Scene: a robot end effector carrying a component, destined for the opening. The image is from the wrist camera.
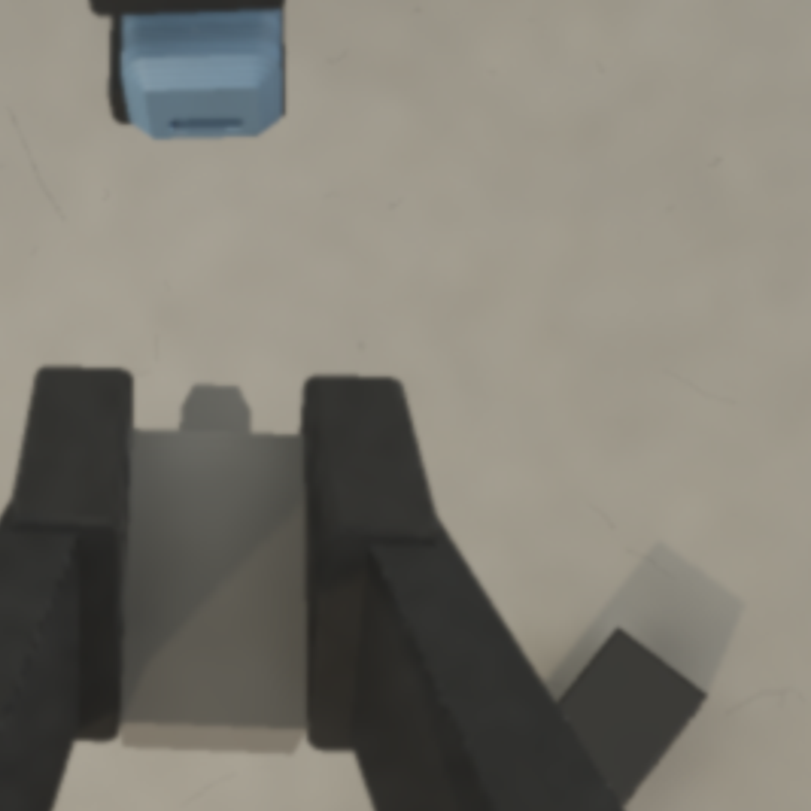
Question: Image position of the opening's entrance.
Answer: (206, 124)
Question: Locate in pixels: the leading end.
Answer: (215, 386)
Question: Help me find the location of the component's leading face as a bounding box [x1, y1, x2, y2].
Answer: [192, 384, 238, 388]
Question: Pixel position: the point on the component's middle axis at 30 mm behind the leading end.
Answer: (211, 700)
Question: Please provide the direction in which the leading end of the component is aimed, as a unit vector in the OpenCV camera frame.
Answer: [0.04, -0.89, 0.45]
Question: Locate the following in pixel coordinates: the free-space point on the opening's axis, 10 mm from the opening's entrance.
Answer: (206, 208)
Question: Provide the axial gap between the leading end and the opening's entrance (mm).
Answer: 29 mm
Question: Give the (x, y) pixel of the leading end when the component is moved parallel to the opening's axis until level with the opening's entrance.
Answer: (215, 132)
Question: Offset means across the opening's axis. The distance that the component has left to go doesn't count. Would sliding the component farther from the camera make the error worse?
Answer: Yes
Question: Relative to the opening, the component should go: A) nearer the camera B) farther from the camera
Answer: A
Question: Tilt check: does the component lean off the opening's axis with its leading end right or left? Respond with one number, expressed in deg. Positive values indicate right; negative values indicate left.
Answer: 1
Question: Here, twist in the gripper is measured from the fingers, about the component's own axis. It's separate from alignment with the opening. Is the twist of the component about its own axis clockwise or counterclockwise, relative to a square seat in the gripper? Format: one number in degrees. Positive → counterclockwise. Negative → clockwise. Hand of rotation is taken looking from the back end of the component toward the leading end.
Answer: 0
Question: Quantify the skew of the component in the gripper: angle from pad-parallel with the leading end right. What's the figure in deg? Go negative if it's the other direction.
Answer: 0
